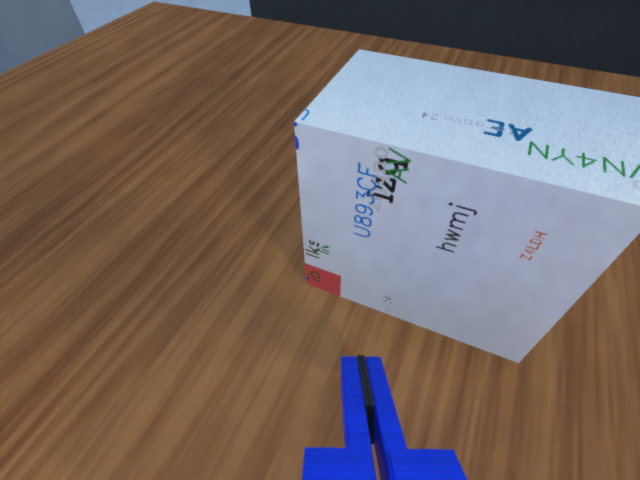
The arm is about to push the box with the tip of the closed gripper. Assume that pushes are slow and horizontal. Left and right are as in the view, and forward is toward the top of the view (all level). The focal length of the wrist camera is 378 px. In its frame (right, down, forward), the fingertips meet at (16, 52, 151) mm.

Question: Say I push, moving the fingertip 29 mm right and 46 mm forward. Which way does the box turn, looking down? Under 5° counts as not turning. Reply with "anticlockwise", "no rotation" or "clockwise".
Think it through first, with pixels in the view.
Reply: The push goes from (360, 370) to (413, 275).
In the view, it goes mostly up.
The center of mass is at (440, 209). Projected to the push's height, it's at (424, 261).
The push's line passes through the center of mass.
Pushing up, through the center of mass, slides it with almost no turn.
Answer: no rotation

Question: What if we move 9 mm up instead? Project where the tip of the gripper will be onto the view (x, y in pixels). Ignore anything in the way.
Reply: (362, 361)

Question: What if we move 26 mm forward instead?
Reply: (356, 314)
